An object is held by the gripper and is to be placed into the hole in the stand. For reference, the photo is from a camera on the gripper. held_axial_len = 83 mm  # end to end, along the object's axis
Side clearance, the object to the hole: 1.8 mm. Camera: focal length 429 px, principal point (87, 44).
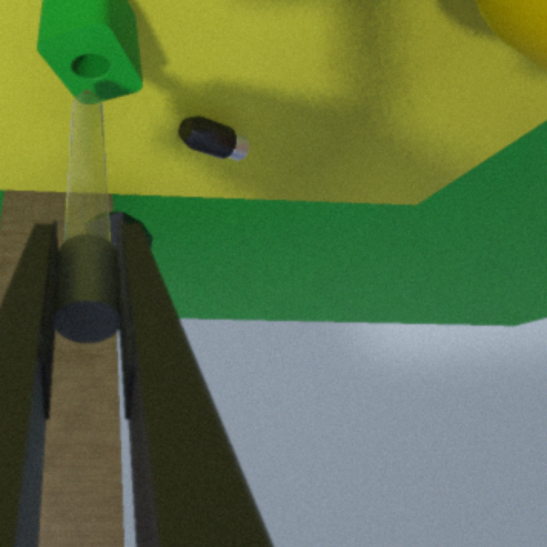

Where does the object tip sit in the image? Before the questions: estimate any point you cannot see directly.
(87, 92)

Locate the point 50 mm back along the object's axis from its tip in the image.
(87, 194)

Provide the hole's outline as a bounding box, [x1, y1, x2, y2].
[71, 54, 110, 79]

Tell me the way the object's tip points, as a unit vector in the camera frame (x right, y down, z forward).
[0.00, -0.42, 0.91]

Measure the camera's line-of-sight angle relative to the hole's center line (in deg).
50°

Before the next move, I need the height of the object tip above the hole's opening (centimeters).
0.85 cm

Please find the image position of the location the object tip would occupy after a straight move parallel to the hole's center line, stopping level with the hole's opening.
(87, 74)

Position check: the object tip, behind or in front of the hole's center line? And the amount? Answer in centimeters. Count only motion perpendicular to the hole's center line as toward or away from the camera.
Behind, 0.40 cm

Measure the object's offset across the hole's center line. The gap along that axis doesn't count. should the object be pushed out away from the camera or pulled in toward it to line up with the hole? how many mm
pulled in toward the camera, 4.0 mm

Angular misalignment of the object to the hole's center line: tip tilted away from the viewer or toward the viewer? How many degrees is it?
Away, 22°

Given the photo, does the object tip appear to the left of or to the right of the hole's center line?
Left

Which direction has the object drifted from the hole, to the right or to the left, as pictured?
It has drifted to the left.
